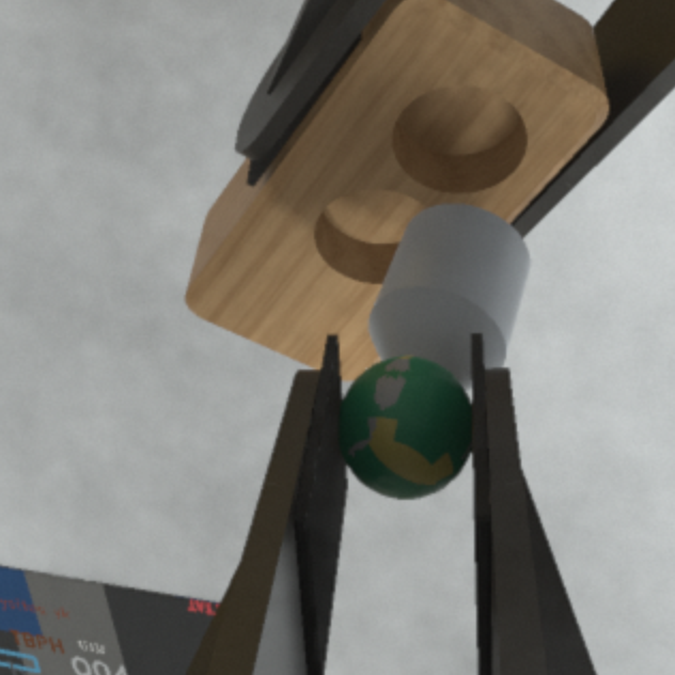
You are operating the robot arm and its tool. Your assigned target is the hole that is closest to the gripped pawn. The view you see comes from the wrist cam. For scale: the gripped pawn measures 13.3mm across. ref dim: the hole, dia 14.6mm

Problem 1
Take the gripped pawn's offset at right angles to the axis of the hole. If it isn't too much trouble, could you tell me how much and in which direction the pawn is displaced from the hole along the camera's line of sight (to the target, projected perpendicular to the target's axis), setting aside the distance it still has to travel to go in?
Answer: 4.8 mm away from the camera
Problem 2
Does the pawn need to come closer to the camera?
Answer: Yes.
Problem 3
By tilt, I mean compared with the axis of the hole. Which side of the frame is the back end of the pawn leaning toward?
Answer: Left
